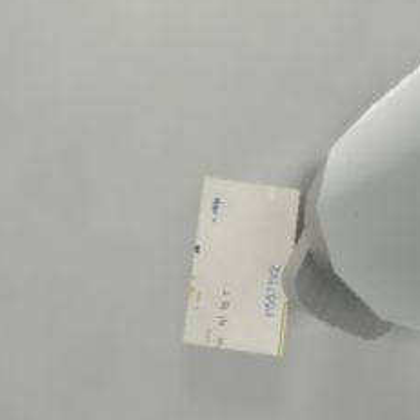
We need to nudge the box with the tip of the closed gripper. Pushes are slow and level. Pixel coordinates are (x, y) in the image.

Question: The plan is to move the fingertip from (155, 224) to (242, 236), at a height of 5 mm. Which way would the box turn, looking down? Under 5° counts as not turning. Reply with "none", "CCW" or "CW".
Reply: CW
